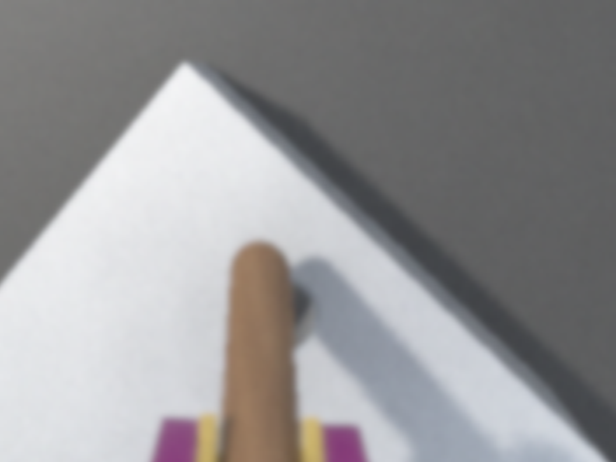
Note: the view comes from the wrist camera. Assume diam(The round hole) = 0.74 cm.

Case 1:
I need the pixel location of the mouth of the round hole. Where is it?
(284, 317)
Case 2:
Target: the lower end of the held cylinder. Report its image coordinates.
(260, 272)
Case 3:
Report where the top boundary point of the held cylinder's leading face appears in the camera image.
(259, 240)
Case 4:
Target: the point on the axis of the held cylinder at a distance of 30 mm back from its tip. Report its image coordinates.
(260, 432)
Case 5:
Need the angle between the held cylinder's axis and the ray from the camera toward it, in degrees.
23 degrees
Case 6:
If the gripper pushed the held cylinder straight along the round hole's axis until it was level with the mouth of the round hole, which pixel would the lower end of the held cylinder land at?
(262, 254)
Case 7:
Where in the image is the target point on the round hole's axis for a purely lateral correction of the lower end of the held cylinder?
(284, 342)
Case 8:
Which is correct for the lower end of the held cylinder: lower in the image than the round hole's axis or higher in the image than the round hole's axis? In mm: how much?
Higher, 6.7 mm
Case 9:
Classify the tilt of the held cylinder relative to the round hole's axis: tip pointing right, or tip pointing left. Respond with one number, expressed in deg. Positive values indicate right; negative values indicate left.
-1
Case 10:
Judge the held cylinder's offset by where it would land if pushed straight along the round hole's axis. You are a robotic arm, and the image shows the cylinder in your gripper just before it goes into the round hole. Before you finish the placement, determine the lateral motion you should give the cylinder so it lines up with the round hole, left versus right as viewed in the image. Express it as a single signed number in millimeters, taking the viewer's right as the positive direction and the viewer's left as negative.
+2.6 mm
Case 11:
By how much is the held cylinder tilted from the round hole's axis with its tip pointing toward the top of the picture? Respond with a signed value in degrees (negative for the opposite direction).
13
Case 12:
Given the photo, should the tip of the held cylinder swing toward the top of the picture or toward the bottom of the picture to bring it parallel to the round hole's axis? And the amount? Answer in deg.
Down, 13 degrees
